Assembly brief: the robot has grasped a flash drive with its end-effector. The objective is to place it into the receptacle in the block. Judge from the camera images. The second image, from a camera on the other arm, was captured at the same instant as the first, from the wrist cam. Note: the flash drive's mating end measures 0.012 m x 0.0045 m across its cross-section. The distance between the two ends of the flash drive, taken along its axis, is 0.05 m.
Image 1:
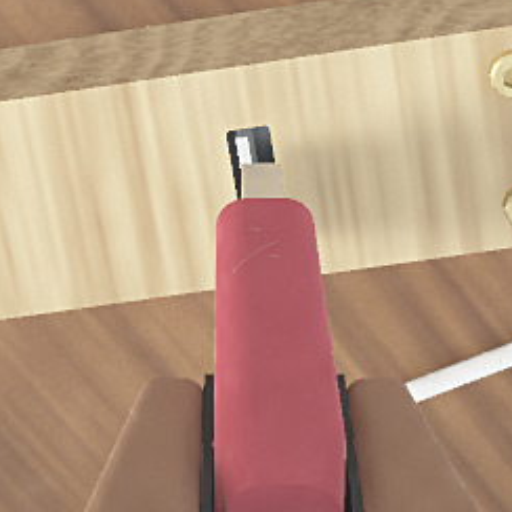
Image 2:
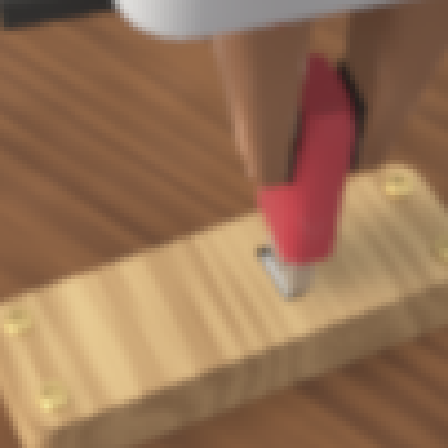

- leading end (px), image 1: (260,210)
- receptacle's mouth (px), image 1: (255,177)
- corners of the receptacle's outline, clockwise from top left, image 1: (225,131), (269,124), (285,221), (242,228)
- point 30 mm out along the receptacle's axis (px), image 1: (261,341)
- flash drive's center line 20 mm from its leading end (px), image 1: (267,317)
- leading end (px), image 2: (289,267)
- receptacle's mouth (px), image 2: (281,271)
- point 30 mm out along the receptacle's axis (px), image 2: (295,170)
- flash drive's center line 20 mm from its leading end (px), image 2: (299,199)
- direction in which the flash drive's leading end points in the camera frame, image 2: [0.03, 0.73, 0.68]
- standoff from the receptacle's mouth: 3.9 mm
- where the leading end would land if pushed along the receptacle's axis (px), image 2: (287,279)
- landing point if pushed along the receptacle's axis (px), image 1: (260,192)
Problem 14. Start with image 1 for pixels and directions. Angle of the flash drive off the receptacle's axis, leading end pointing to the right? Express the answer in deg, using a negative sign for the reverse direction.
-1
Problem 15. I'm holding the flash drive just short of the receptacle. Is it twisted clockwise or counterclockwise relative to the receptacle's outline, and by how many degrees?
Clockwise, 9 degrees.
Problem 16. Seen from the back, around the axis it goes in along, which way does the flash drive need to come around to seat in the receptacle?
Counterclockwise
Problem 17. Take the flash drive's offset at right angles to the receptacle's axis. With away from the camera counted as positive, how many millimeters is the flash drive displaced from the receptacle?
2.1 mm
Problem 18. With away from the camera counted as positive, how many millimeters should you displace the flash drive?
-2.1 mm
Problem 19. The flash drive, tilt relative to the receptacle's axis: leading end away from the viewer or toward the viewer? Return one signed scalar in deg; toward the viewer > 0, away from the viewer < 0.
-1
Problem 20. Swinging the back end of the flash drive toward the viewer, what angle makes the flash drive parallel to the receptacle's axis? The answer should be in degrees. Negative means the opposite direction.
-1
